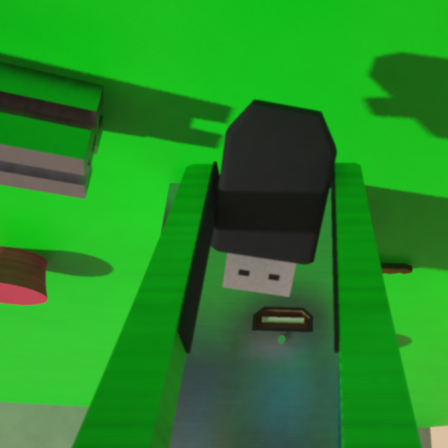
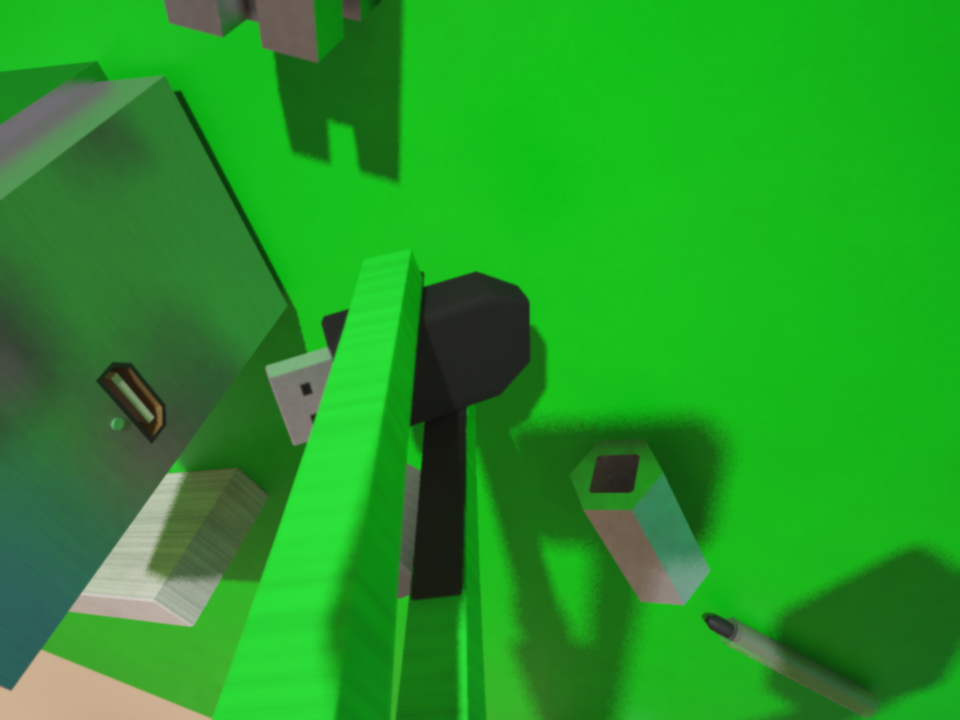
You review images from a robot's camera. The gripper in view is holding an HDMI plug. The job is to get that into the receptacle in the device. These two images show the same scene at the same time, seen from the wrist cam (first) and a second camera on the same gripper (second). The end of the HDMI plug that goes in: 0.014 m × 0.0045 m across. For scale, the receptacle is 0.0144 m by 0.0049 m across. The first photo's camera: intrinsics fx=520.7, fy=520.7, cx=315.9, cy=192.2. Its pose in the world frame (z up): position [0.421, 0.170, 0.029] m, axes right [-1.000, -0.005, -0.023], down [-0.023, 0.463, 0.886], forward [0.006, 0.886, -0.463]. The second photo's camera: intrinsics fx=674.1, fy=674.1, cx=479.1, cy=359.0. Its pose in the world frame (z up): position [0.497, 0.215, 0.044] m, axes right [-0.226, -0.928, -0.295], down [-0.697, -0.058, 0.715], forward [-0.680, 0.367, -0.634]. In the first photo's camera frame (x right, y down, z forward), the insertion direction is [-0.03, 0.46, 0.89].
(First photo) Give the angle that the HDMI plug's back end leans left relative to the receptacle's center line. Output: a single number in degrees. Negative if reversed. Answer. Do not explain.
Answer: -10

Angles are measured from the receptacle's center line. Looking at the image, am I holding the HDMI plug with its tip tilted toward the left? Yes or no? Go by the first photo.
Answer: Yes

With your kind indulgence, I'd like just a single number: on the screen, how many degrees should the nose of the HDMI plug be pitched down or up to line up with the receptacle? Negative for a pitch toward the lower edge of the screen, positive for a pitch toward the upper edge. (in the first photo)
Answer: +40°

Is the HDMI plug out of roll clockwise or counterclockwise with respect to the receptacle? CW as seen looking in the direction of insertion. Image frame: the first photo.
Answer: Clockwise

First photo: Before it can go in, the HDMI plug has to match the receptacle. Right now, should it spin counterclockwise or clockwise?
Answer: counterclockwise

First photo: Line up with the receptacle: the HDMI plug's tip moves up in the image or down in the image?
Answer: Up

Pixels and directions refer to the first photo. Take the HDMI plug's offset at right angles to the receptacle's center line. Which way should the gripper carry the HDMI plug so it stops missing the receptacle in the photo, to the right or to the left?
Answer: It should carry it to the right.

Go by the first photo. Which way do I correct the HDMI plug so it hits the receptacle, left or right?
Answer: right

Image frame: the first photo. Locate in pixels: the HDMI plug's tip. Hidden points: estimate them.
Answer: (256, 287)

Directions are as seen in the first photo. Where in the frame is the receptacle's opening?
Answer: (282, 319)

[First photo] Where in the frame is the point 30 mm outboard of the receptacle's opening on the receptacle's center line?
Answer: (278, 284)

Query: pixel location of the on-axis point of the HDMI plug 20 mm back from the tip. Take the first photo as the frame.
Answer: (271, 200)

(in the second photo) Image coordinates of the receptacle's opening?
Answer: (137, 399)

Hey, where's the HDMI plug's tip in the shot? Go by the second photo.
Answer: (278, 403)

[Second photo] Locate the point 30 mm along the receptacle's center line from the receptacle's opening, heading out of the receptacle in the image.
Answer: (289, 418)

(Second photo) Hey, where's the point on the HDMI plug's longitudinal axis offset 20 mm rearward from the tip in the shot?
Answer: (410, 361)

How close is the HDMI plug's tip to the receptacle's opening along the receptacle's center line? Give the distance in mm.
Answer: 30.9 mm

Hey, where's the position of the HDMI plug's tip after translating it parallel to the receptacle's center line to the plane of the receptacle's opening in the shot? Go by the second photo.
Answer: (117, 384)

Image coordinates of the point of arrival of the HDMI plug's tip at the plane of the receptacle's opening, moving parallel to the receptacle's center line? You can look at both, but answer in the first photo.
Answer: (265, 322)
